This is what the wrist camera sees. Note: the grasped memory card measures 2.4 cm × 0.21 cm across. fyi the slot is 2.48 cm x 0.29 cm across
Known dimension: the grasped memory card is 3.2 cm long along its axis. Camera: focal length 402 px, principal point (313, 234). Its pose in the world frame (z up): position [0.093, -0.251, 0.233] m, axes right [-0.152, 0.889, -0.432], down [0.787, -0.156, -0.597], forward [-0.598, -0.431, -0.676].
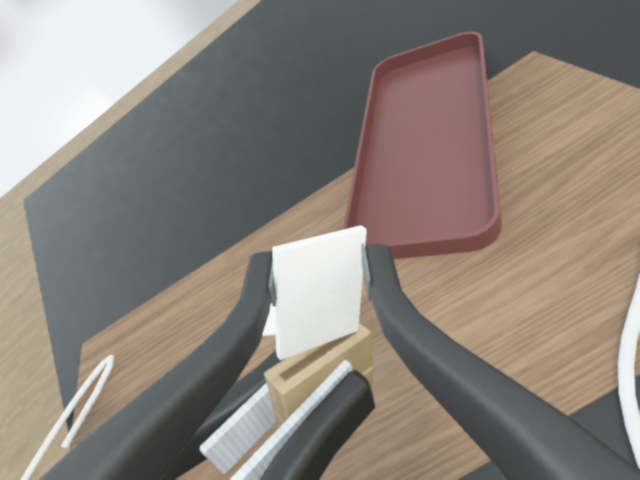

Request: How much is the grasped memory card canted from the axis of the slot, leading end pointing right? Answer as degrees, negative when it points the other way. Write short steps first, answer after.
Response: Leading end at (319, 342)
30 mm back along its center line: (321, 245)
If it were straight, that would be at (306, 250)
The difference has a component of 15.9 px right
At about 4.27 px/mm, that's 15.9 / 4.27 = 3.7 mm
Its tail end leans asin(3.7 / 30) = 7° that way, so its leading end points left
Answer: -7
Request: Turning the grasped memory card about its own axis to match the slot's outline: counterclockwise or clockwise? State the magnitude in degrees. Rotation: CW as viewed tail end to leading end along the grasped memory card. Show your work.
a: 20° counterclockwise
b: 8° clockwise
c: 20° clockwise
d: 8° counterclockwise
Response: Across its leading end, its midline runs from (278, 358) to (355, 328)
Matched to the slot, that would run from (281, 362) to (352, 325)
So it's rolled about 8° clockwise
Answer: d
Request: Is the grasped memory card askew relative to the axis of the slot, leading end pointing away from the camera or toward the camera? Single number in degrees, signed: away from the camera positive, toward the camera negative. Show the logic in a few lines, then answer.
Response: If it were straight, the grasped memory card would be seen about 44° from end-on
It's seen about 48° from end-on
Its tail end leans 48 - 44 = 4° away from the camera, so its leading end points toward the camera
Answer: -4
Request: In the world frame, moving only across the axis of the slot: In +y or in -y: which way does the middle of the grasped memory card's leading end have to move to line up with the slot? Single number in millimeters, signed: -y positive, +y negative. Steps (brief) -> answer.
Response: Move right ≈ -0.1 mm, along [-0.27, 0.89, -0.36]
Move away from the camera ≈ -0.1 mm, along [-0.90, -0.37, -0.24]
y: -0.1 × 0.89 + -0.1 × -0.37 = -0.1 mm
Answer: 0.1
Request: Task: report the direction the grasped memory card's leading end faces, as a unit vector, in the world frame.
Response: [0.43, -0.35, -0.83]
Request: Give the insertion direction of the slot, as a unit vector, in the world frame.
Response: [0.35, -0.26, -0.90]
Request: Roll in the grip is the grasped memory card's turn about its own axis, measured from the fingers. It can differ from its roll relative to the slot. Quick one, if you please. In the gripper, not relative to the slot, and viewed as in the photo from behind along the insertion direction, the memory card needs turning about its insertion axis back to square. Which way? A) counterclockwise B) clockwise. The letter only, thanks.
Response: B
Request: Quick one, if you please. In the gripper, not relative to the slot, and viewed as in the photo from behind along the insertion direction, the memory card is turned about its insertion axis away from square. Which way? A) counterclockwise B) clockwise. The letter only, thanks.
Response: A
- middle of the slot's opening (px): (319, 351)
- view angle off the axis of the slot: 43°
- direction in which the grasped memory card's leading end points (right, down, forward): [-0.01, 0.89, 0.45]
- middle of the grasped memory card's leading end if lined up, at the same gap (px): (318, 343)
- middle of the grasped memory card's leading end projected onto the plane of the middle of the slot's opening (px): (320, 350)
